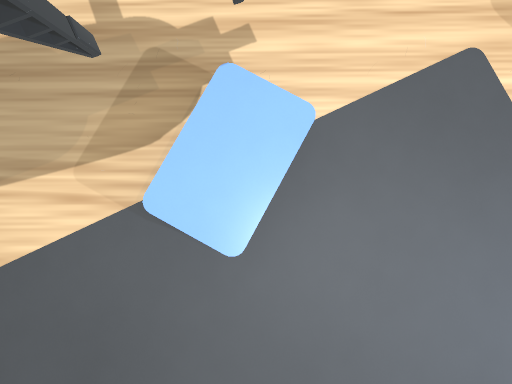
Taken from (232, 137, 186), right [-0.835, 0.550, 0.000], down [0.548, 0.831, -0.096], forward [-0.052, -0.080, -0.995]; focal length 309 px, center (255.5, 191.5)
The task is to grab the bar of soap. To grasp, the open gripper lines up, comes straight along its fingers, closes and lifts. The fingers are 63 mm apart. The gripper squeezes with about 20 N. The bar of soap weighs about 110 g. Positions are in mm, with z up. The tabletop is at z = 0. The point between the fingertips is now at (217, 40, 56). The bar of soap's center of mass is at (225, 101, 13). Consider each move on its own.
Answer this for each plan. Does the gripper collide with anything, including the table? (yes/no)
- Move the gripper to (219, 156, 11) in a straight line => yes
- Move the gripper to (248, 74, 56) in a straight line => no
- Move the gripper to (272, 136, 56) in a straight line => no
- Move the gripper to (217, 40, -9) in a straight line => yes
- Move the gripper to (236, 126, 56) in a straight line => no
